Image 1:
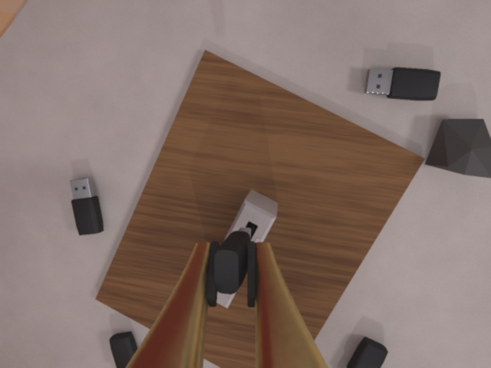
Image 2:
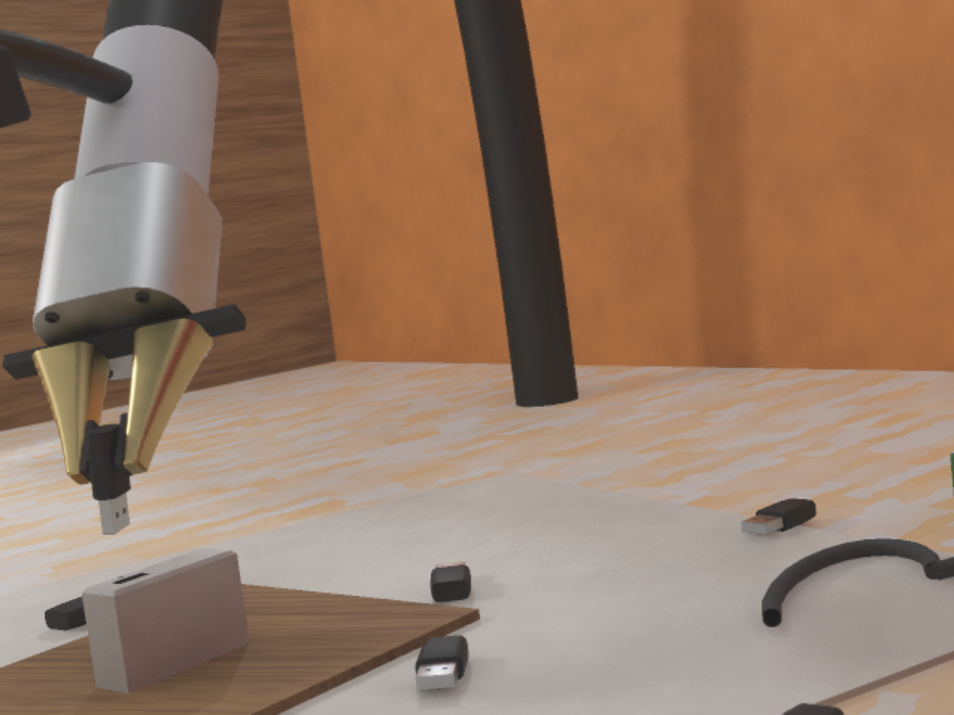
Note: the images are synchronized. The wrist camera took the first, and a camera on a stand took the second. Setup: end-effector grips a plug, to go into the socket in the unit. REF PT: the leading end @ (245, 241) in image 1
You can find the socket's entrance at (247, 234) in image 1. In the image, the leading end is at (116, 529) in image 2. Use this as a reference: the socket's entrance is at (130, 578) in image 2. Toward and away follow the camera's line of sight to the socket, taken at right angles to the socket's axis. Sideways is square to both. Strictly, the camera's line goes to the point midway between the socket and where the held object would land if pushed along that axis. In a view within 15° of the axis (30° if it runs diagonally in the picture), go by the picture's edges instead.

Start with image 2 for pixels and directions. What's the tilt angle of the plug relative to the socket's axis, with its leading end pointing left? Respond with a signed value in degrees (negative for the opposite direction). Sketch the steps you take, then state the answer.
Leading end at (116, 529)
30 mm back along its center line: (106, 441)
If it were straight, that would be at (103, 440)
The difference has a component of 2.9 px right
At about 3.14 px/mm, that's 2.9 / 3.14 = 0.9 mm
Its back end leans asin(0.9 / 30) = 2° that way, so its leading end points left
=> 2

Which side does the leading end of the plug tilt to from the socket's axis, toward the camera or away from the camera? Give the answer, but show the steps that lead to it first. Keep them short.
If it were straight, the plug would be seen about 79° from end-on
It's seen about 76° from end-on
Its back end leans 79 - 76 = 3° toward the camera, so its leading end points away from the camera
=> Away

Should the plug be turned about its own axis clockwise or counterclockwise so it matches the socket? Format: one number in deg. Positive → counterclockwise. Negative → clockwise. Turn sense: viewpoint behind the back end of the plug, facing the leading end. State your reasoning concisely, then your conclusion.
Across its leading end, its midline runs from (110, 529) to (122, 529)
Matched to the socket, that would run from (112, 528) to (120, 530)
So it's rolled about 26° counterclockwise
=> -26

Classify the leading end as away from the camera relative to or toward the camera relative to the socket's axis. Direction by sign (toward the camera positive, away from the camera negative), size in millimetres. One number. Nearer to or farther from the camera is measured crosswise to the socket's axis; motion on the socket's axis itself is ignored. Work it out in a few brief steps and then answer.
Image 2: leading end at (116, 529), socket at (130, 578)
Image 1: leading end at (245, 241), socket at (247, 234)
Let g be the gap along the axis, d the offset away from image 2's camera, and s the offset to the right in image 2
s ≈ -2.2 mm
In image 2 it looks 16.6 mm out along the axis: 0.98 g + 0.22 d = 16.6
In image 1 it looks 0.2 mm across the axis (right is positive): 0.74 d - 0.67 s = 0.2
Solving: g = 17.3 mm, d = -1.7 mm
=> 1.7
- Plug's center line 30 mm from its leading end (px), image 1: (229, 267)
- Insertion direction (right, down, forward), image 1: [0.12, -0.14, 0.98]
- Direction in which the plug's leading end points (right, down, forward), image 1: [0.17, -0.10, 0.98]
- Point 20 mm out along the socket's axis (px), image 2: (121, 520)
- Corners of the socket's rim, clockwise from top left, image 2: (110, 583), (140, 572), (150, 573), (120, 584)
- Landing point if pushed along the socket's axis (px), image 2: (124, 580)
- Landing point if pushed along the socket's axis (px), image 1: (249, 229)

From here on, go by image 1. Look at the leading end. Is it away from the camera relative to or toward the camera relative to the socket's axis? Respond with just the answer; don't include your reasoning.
Toward

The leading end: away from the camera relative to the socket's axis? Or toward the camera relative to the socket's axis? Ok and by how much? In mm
Toward, 2.7 mm
